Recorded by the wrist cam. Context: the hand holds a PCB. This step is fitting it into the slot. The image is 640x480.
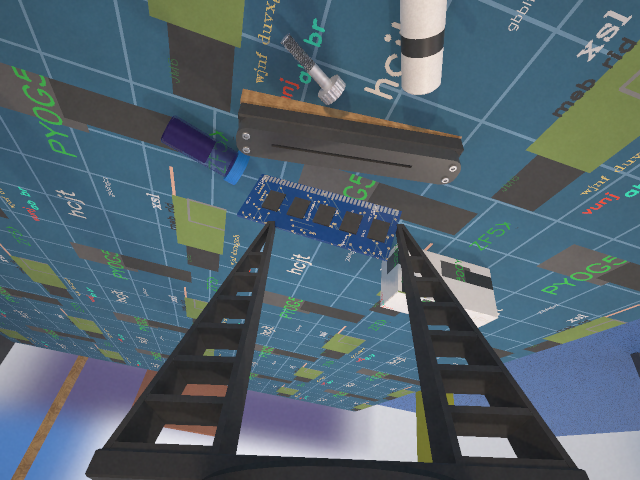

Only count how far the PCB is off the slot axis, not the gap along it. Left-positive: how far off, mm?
6.9 mm
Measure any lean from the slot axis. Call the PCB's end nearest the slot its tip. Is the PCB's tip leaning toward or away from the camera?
It's leaning toward the camera.
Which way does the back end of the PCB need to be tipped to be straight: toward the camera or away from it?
The back end needs to be tipped toward the camera.
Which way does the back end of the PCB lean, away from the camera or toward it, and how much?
Away from the camera, 2 degrees.
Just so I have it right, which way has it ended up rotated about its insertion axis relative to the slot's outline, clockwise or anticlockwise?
Anticlockwise
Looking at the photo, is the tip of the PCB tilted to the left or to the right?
To the right.
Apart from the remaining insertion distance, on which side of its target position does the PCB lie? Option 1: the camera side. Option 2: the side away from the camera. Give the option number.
2
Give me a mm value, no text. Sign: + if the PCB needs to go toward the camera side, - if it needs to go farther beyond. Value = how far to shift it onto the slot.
6.5
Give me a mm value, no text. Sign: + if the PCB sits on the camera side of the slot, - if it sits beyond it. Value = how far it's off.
-6.5
